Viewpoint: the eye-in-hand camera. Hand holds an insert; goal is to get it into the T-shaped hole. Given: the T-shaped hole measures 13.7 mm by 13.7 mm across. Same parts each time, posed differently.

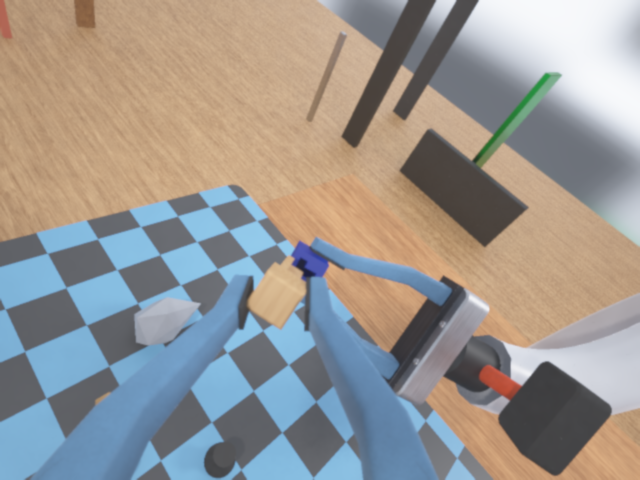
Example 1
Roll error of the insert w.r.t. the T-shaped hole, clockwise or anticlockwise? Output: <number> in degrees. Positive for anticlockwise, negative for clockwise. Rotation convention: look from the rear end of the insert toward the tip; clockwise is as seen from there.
-3
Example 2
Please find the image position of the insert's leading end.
(292, 269)

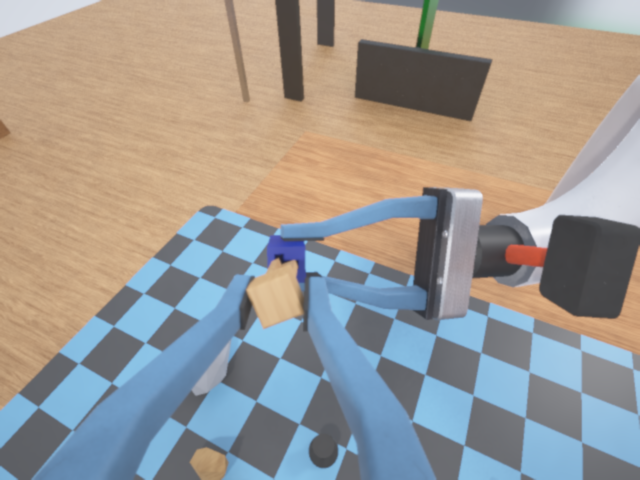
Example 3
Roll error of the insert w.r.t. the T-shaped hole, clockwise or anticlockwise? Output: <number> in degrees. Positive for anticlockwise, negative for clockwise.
20
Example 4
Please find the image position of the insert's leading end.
(286, 266)

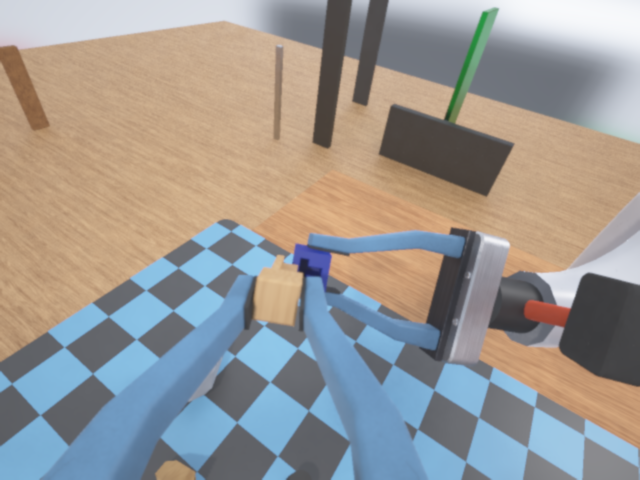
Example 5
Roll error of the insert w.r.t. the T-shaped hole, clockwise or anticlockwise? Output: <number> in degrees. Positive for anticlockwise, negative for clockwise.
0
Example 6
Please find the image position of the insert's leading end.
(286, 266)

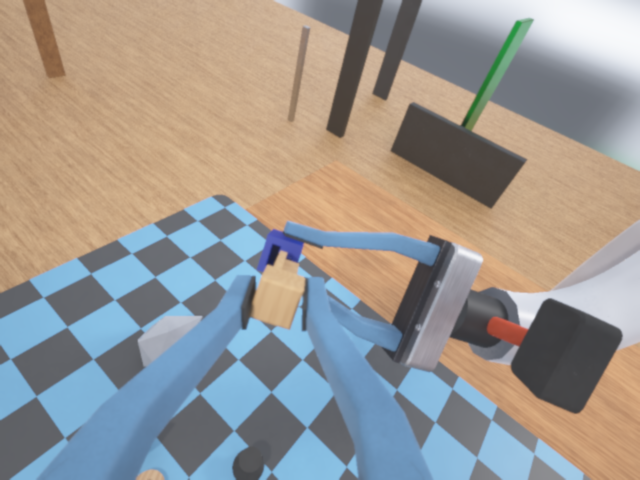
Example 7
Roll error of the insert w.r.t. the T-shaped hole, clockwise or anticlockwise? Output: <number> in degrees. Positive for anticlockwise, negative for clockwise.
-1
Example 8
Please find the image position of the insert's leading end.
(287, 263)

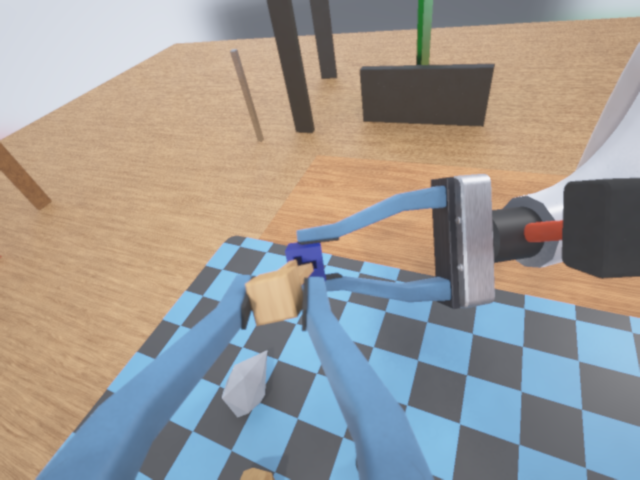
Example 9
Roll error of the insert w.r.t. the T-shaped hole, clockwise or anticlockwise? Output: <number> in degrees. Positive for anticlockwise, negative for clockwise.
6
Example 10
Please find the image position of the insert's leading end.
(302, 269)

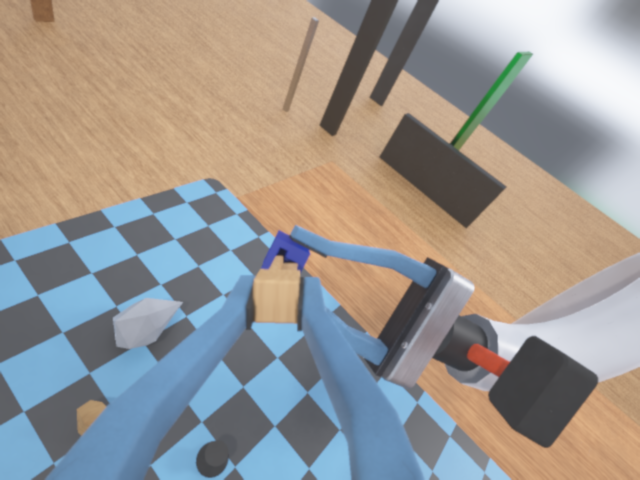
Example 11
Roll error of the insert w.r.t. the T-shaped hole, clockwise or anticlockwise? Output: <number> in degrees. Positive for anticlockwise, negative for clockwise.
25
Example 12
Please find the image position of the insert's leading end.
(286, 266)

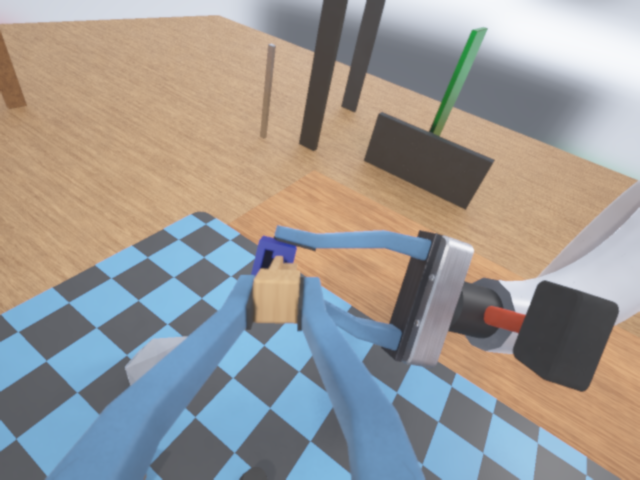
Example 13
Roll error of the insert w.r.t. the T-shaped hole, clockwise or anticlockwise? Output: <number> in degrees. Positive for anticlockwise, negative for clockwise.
12
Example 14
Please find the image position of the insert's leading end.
(286, 266)

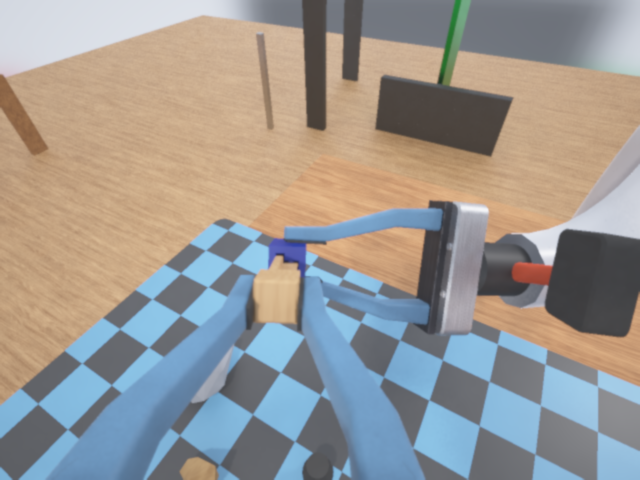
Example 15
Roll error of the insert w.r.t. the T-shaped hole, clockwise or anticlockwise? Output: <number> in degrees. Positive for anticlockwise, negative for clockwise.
0
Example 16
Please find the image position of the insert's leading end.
(286, 266)
